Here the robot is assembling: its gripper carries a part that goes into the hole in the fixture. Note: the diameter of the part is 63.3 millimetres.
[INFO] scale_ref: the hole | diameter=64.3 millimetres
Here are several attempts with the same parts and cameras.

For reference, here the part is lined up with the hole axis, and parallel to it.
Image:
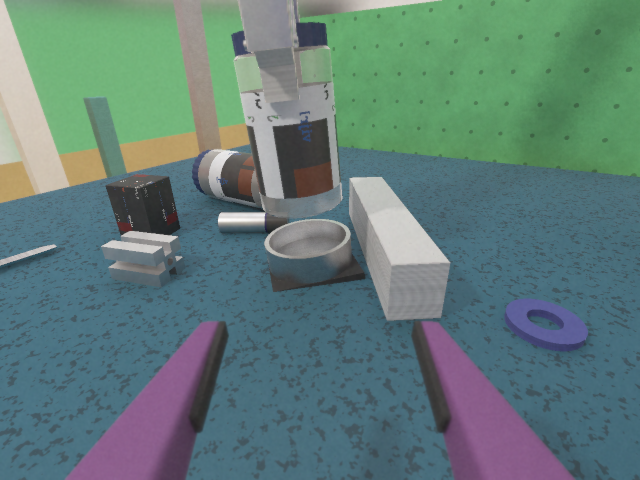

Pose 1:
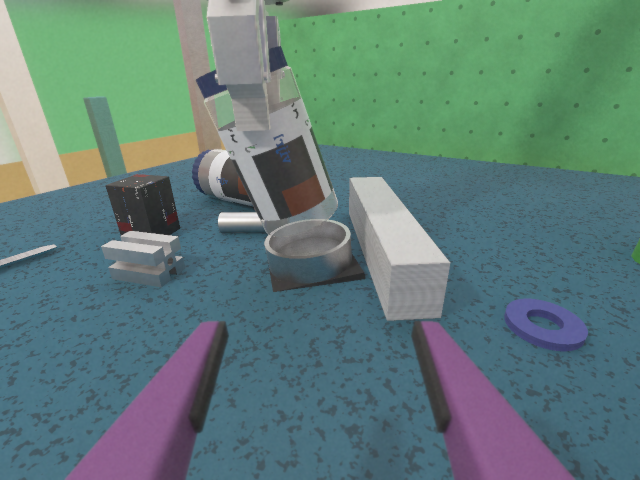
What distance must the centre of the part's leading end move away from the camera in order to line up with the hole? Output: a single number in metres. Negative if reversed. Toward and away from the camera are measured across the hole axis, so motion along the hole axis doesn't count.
-0.0017
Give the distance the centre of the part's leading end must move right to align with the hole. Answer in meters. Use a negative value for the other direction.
0.0022
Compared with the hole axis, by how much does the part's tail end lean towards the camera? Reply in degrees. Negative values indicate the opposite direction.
0
